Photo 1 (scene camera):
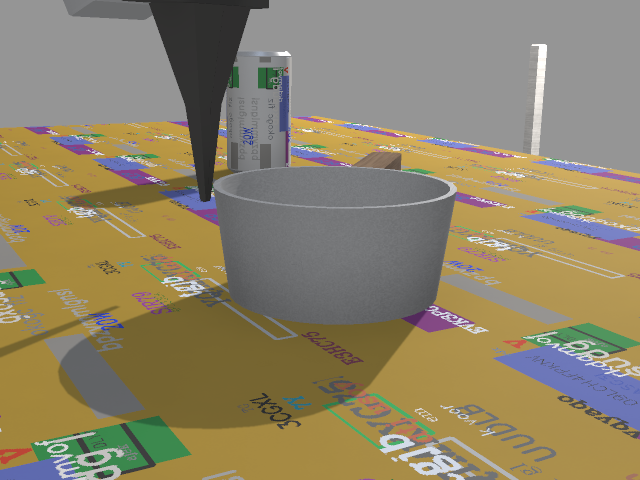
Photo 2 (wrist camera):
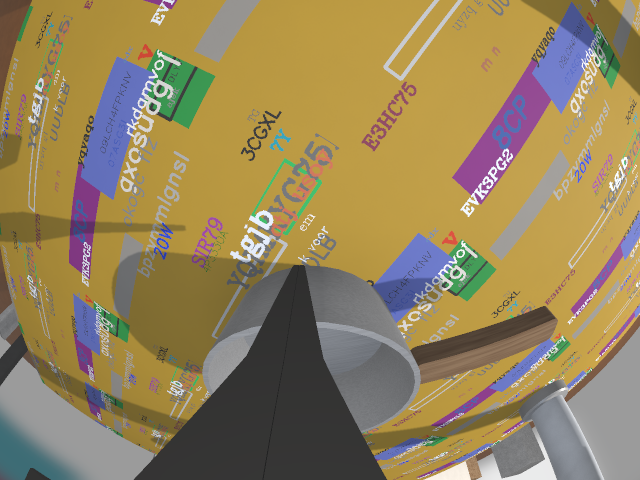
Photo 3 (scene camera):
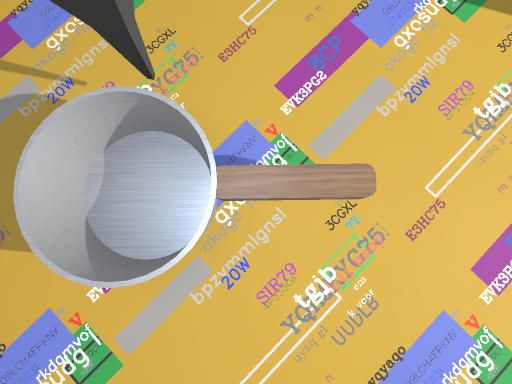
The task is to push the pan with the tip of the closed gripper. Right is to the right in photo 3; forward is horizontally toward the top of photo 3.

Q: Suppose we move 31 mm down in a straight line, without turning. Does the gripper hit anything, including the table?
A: No
